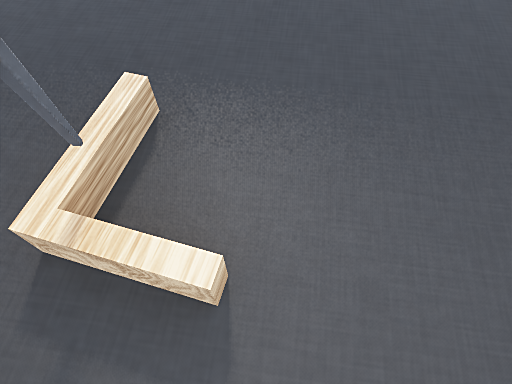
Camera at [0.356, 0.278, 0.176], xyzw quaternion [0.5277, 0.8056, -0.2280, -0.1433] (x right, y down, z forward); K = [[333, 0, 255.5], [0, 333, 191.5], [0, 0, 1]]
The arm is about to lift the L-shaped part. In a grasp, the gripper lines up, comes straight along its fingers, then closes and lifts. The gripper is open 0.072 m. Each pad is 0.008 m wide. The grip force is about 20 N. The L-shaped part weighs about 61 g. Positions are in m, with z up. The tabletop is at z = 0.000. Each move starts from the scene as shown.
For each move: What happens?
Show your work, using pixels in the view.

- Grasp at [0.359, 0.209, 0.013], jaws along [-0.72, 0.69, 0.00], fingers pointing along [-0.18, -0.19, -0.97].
Open fingertips: [35, 364] and [193, 299]
Their height above the table: 0.013 m
Way in: a finger hits the L-shaped part at [194, 290].
Answer: A finger hits the L-shaped part on the way in.

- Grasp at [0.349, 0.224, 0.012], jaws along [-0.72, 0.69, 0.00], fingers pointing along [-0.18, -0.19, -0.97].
Open fingertips: [81, 355] and [232, 292]
Their height above the table: 0.012 m
Way in: clear.
The fingers overlap it by 0.014 m from their tips.
They only catch its edge, so the first finger pushes it aside.
Answer: A finger catches its edge, and pushes it aside.

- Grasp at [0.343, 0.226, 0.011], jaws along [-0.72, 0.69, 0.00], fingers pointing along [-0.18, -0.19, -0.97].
Open fingertips: [93, 345] and [240, 284]
Their height above the table: 0.011 m
Way in: clear.
The fingers overlap it by 0.019 m from their tips.
They only catch its edge, so the first finger pushes it aside.
Answer: A finger catches its edge, and pushes it aside.

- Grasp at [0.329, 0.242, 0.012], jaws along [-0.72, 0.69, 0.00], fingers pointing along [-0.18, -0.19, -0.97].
Open fingertips: [138, 329] and [280, 269]
Their height above the table: 0.012 m
Way in: clear.
The fingers overlap it by 0.017 m from their tips.
They meet a corner or a slope.
That's too steep for friction to hold.
Answer: It slips out as the fingers close.
